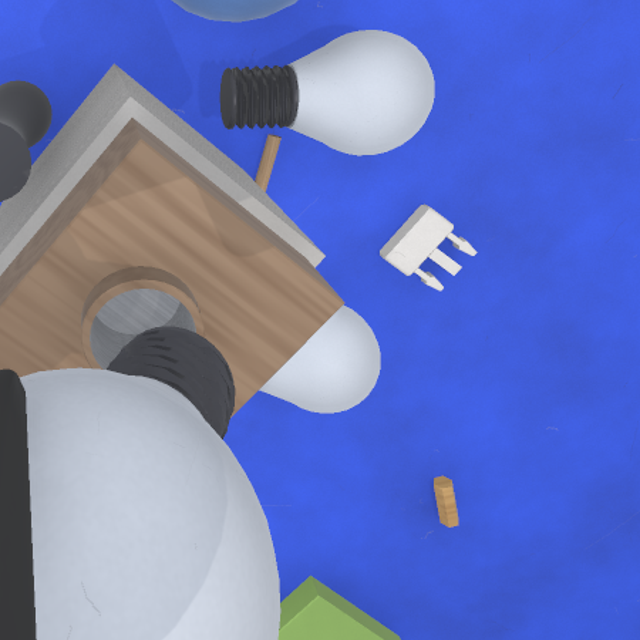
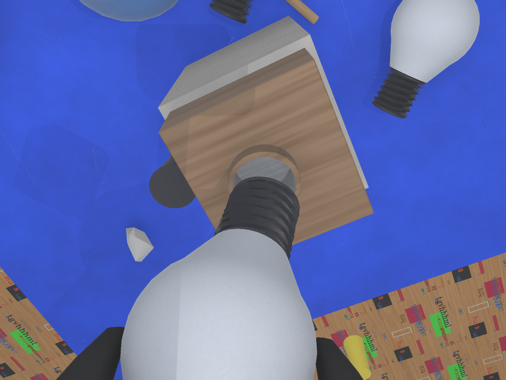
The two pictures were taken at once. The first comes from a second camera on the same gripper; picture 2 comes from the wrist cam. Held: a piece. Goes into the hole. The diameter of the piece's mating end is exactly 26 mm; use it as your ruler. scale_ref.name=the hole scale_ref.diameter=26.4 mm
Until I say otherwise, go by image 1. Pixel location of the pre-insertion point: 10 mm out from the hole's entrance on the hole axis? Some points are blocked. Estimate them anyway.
(146, 359)
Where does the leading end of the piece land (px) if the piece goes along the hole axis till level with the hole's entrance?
(161, 327)
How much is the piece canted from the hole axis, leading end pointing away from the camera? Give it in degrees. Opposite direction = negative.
10
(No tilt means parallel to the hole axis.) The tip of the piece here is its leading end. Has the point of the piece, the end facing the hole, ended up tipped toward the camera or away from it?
Away from it
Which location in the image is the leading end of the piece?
(174, 381)
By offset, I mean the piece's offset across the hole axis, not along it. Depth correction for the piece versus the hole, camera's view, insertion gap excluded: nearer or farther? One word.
farther
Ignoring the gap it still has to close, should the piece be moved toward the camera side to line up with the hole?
No
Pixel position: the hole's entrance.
(143, 337)
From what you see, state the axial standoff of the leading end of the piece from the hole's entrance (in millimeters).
24.1 mm
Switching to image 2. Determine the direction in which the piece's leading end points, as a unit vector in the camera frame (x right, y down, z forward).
[0.23, -0.65, 0.72]
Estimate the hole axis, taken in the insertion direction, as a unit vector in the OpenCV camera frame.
[-0.01, -0.44, 0.90]
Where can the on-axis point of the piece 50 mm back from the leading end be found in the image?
(227, 324)
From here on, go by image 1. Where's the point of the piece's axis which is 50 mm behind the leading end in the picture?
(94, 536)
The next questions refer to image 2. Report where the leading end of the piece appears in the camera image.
(265, 202)
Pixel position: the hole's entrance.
(264, 186)
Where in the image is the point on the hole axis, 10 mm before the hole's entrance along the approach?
(265, 197)
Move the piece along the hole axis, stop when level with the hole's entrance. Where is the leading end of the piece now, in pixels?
(263, 174)
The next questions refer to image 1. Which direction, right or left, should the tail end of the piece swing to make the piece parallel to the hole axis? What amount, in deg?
right, 19°
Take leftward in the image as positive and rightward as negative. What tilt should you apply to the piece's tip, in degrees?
19°
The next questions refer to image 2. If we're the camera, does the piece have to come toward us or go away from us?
away from us
